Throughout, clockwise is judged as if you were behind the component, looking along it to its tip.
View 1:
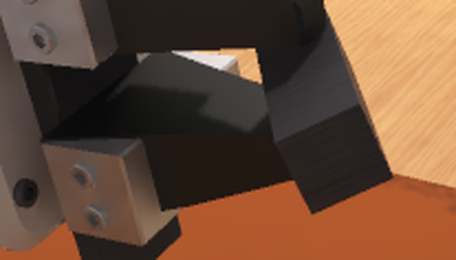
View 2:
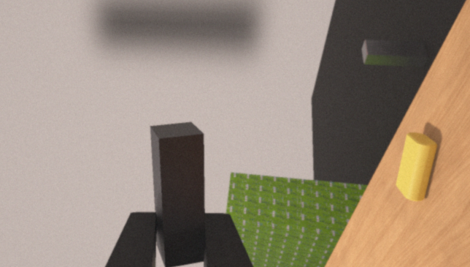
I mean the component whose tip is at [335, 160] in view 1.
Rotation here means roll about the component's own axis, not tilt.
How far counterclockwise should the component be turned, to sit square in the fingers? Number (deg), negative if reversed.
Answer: +15
